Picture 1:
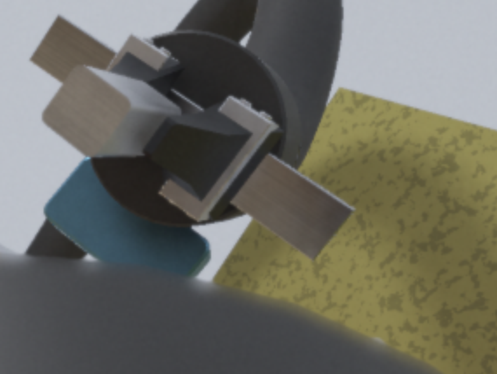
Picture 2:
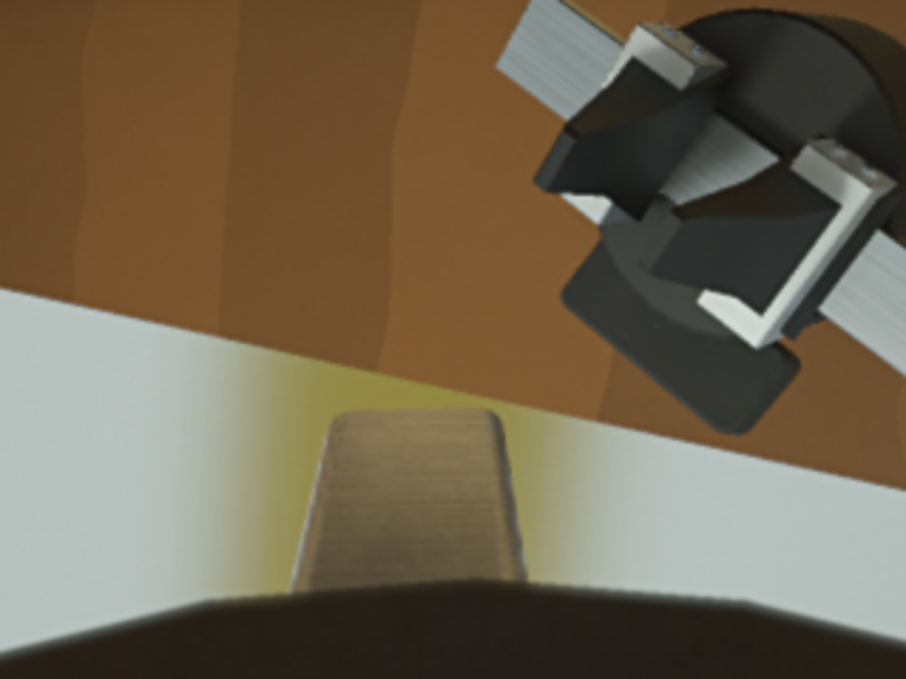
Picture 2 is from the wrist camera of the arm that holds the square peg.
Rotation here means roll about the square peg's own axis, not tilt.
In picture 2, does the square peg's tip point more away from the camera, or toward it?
Away
